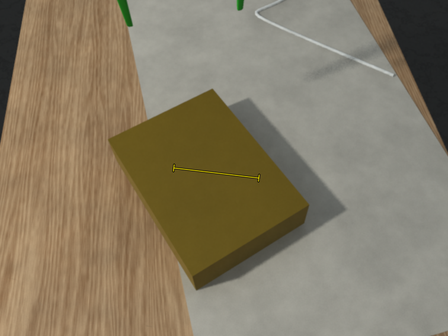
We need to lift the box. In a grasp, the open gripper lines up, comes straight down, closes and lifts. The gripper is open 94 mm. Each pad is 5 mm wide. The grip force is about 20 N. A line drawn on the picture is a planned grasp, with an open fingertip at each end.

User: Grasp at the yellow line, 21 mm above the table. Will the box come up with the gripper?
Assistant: No
